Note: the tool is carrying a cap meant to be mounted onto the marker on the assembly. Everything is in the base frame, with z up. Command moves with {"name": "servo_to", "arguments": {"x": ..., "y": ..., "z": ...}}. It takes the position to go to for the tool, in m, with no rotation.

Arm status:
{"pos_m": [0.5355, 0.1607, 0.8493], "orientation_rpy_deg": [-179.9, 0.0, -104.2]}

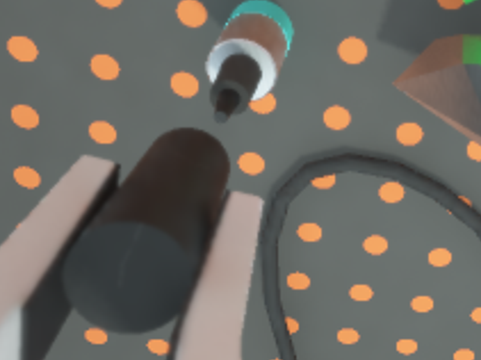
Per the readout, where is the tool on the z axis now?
0.8493
